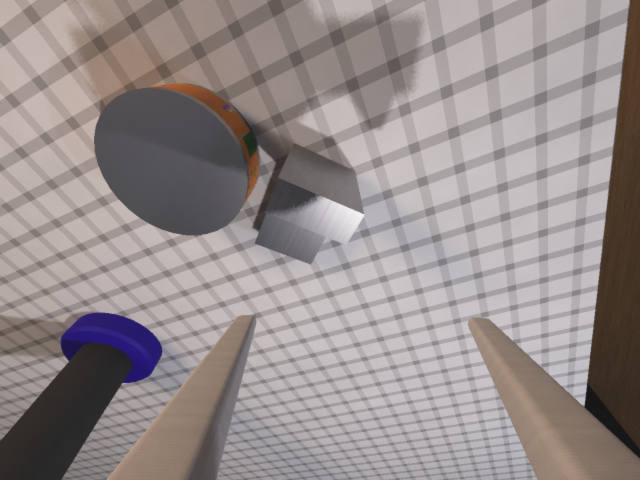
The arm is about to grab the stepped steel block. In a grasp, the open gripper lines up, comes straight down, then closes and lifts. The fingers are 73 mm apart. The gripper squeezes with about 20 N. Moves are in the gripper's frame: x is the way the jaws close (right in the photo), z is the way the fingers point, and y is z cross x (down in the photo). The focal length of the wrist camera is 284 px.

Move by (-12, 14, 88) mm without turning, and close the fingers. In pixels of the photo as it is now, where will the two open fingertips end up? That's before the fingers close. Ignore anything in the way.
(272, 228) and (387, 228)

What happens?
The fingers miss it, and close on air.

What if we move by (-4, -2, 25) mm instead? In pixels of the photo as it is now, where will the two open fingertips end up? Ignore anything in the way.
(258, 270) and (434, 271)

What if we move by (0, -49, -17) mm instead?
(205, 217) and (564, 216)
